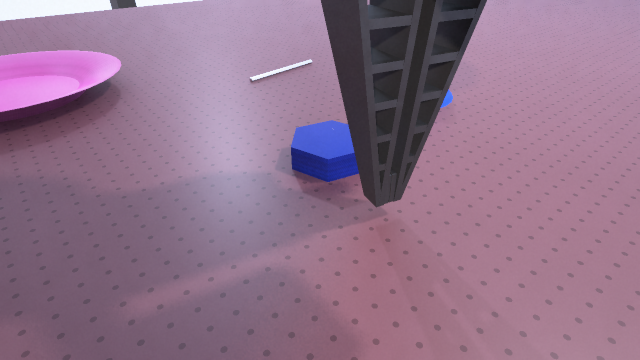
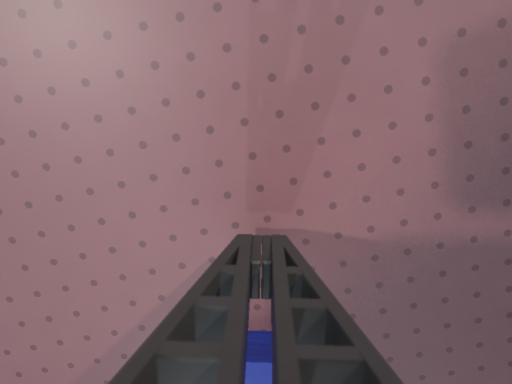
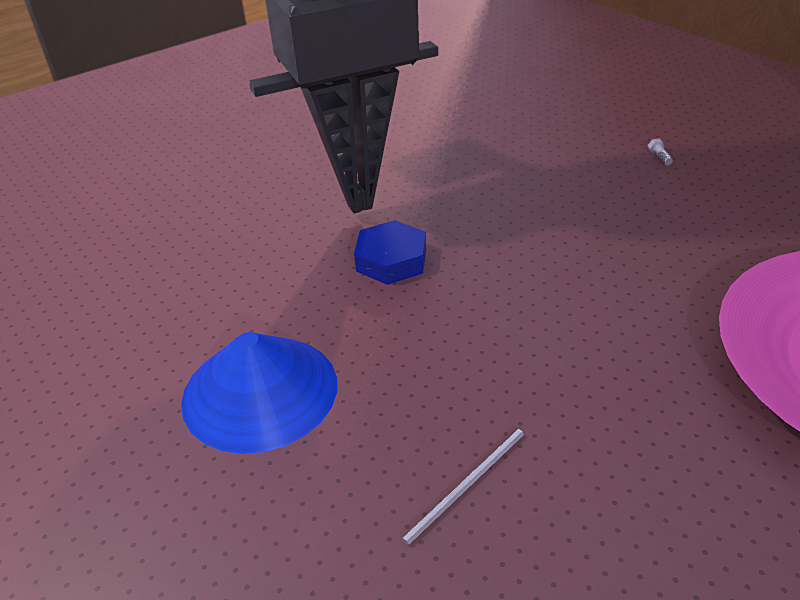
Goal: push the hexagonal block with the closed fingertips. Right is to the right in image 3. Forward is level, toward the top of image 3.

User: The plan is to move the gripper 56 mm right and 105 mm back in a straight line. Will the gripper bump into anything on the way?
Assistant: Yes.
